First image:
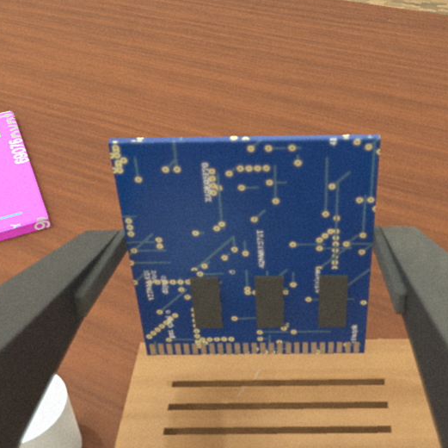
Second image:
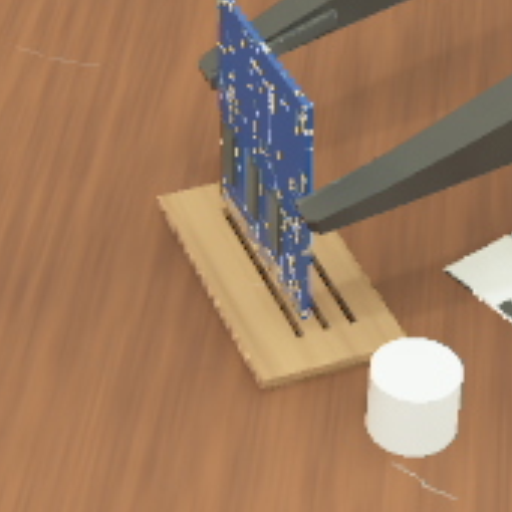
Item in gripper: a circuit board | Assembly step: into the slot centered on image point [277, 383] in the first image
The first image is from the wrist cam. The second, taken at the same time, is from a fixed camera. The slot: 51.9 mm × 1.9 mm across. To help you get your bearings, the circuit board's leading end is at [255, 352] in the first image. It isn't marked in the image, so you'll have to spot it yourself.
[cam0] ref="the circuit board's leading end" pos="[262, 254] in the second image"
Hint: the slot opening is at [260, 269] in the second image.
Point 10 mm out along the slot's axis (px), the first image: [276, 354]
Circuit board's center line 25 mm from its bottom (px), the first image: [251, 272]
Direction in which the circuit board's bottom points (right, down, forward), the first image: [0.02, 0.83, 0.56]
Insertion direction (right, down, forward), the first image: [0.04, 0.83, 0.56]
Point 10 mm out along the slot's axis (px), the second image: [261, 237]
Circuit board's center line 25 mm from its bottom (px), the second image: [262, 169]
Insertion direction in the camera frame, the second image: [0.00, 0.76, 0.65]
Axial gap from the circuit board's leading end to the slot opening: 9.1 mm
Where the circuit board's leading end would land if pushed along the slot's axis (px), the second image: [262, 283]
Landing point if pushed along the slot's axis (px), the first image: [257, 377]
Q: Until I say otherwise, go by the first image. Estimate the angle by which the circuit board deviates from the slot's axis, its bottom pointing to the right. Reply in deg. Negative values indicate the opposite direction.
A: -1
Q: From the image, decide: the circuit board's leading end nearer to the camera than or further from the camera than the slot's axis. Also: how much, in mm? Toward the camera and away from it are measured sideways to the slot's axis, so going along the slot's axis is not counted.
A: Further, 2.0 mm
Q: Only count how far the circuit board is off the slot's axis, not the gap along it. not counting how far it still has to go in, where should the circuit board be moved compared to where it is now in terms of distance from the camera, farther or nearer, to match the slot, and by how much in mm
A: nearer, 2.0 mm
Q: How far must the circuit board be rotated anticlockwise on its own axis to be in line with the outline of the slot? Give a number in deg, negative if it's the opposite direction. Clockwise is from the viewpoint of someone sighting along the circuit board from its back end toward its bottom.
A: -1
